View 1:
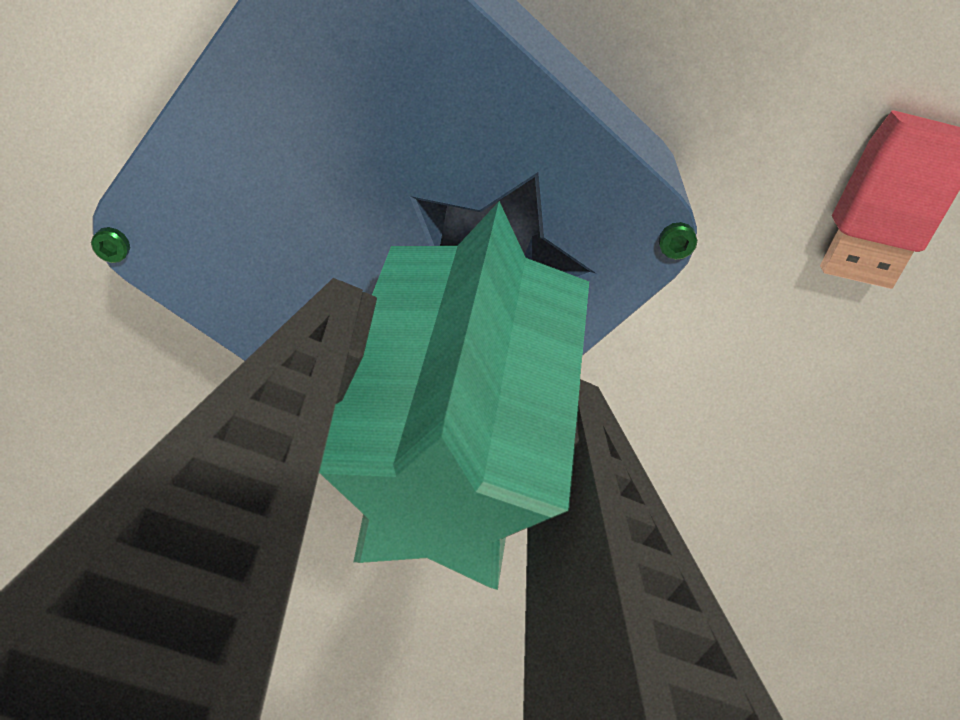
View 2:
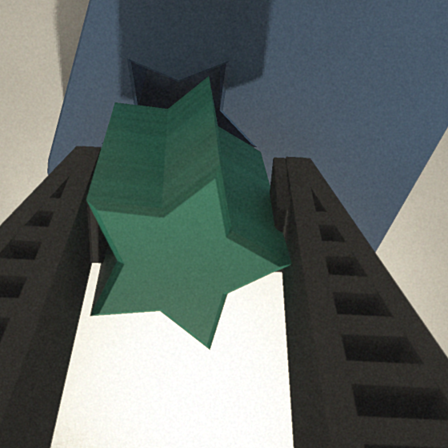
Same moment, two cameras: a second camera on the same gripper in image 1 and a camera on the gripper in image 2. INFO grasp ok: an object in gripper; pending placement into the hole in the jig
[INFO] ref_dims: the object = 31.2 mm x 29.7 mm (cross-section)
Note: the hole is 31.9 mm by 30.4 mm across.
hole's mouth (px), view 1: (492, 262)
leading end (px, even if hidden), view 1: (486, 285)
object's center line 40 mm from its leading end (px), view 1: (442, 472)
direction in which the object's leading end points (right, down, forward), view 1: [0.15, -0.65, 0.75]
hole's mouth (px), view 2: (178, 122)
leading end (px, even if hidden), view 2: (180, 147)
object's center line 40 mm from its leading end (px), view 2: (180, 240)
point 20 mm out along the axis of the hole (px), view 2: (173, 169)
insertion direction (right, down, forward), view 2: [0.01, -0.52, 0.86]
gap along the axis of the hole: 9.7 mm
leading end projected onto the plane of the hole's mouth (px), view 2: (183, 126)
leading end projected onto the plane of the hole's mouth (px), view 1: (489, 256)

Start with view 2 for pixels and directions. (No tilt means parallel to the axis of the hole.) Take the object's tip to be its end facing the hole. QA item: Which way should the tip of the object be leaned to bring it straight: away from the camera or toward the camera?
The tip should be leaned 8° toward the camera.

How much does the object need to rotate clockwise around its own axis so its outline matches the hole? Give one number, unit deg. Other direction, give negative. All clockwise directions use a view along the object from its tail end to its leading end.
16

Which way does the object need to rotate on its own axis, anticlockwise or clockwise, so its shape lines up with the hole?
clockwise

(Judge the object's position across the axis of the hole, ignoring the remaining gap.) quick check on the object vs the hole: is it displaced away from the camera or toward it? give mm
away from the camera, 0.8 mm

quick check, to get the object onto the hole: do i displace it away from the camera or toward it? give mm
toward the camera, 0.8 mm

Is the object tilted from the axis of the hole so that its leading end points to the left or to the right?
left
